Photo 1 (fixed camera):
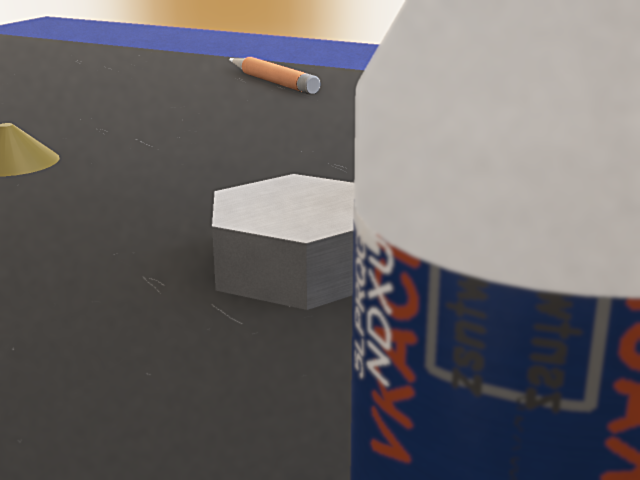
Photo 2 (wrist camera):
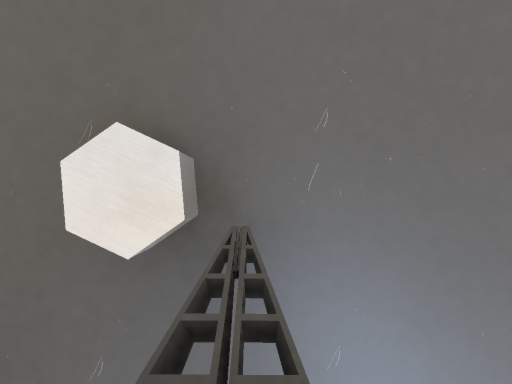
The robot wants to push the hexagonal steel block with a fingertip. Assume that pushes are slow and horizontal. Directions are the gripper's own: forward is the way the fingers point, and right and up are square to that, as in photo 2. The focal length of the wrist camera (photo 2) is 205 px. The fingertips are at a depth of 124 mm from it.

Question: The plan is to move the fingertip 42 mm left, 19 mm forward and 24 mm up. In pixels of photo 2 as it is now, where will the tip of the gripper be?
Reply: (172, 180)

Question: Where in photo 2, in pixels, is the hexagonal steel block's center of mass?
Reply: (136, 190)

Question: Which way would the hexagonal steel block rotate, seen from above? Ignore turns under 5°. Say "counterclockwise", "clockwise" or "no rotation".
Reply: counterclockwise

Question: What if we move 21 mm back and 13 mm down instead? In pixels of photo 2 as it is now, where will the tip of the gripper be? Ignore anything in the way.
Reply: (239, 275)
